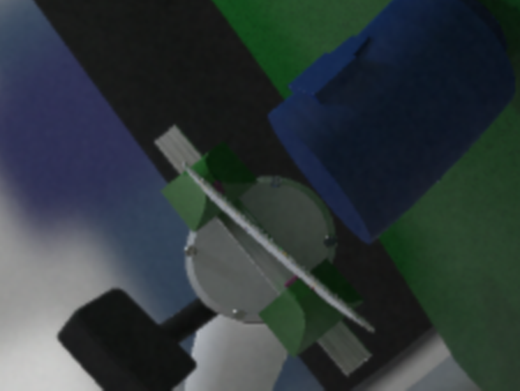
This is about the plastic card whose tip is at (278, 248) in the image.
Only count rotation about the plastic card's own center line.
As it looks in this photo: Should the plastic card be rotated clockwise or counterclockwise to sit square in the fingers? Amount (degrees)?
clockwise, 7°
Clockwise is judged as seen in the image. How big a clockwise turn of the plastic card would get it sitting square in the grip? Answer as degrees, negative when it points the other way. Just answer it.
7
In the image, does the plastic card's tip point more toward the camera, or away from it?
toward
